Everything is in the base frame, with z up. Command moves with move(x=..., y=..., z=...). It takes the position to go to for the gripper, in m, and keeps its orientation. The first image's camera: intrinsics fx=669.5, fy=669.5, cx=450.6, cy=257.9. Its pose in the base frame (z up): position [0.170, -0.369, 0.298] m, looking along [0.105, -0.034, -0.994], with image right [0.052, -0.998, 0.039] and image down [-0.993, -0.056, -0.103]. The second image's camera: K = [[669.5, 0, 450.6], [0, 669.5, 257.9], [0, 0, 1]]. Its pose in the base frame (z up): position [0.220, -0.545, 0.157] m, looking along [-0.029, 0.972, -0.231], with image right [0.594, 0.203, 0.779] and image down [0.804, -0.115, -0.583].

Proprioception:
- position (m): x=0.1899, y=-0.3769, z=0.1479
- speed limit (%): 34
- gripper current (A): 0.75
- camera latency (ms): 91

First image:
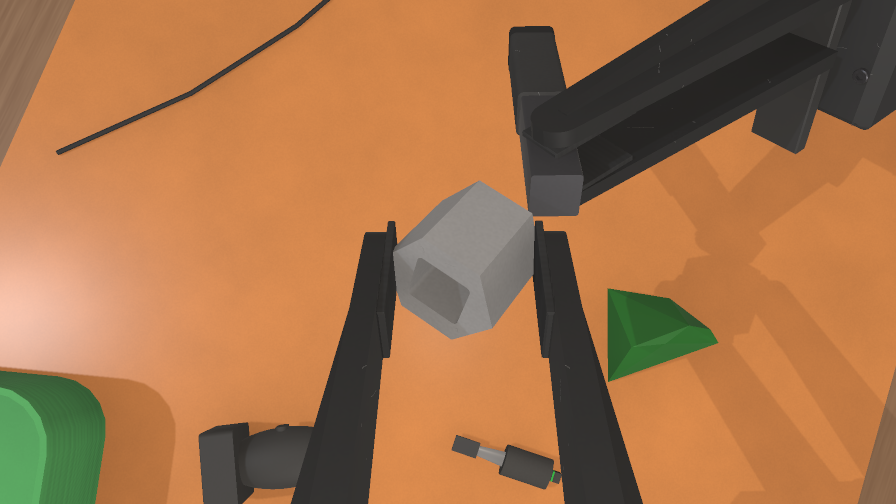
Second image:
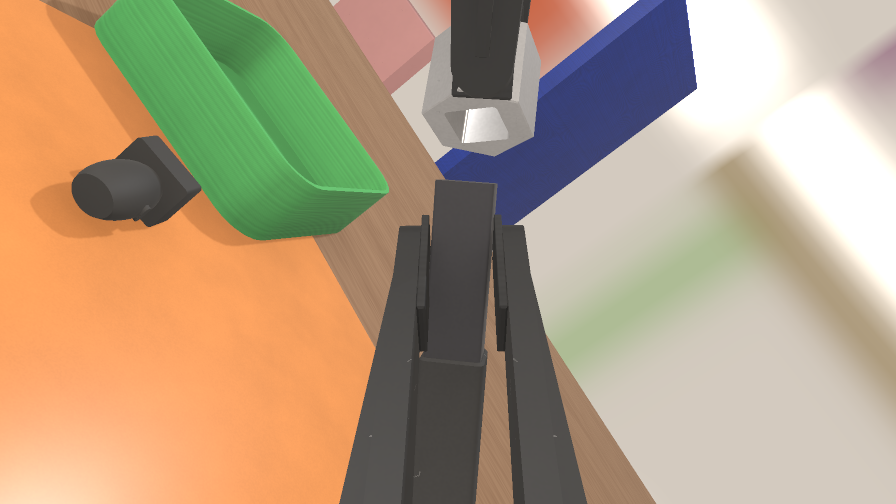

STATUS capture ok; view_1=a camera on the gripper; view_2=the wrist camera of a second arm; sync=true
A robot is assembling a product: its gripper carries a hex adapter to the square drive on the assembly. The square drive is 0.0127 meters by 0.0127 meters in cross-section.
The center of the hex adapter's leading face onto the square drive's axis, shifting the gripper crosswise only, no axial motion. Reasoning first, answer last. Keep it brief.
Now at x=0.1899, y=-0.3769, z=0.1479
Move by x=0.0009, y=-0.0162, z=0.0010
x: 0.1899 + 0.0009 = 0.1908
y: -0.3769 - 0.0162 = -0.3931
z: 0.1479 + 0.0010 = 0.1489
Final answer: move(x=0.1908, y=-0.3931, z=0.1489)
